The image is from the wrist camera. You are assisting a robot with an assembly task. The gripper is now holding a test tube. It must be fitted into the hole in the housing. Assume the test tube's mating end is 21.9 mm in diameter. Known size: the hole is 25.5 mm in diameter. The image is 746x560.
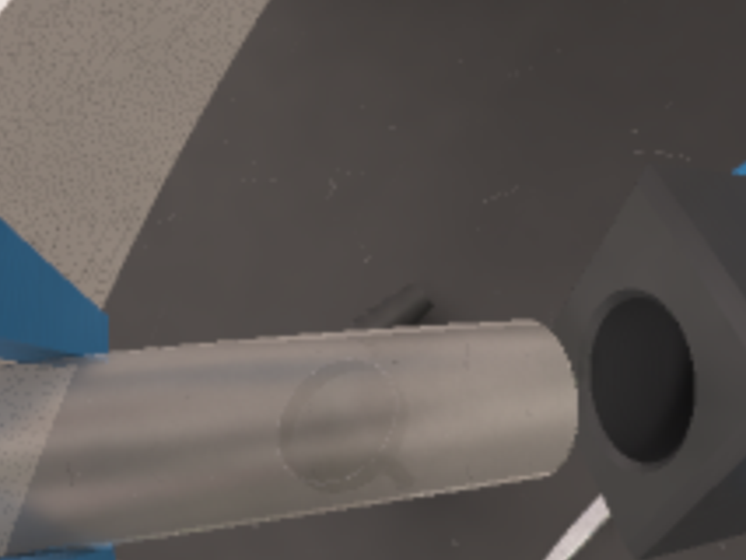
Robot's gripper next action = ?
It's lined up and straight, so guide it straight in.
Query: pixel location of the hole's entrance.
(631, 381)
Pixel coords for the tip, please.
(537, 398)
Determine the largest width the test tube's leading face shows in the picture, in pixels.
140
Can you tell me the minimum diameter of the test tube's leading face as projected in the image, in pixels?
74
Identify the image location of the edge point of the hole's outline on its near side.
(688, 375)
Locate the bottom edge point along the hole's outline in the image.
(639, 464)
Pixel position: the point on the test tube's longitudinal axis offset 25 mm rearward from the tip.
(370, 416)
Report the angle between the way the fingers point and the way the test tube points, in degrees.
61
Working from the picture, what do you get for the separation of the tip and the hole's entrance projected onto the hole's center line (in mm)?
17.2
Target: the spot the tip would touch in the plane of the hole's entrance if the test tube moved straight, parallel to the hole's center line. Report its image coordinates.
(632, 388)
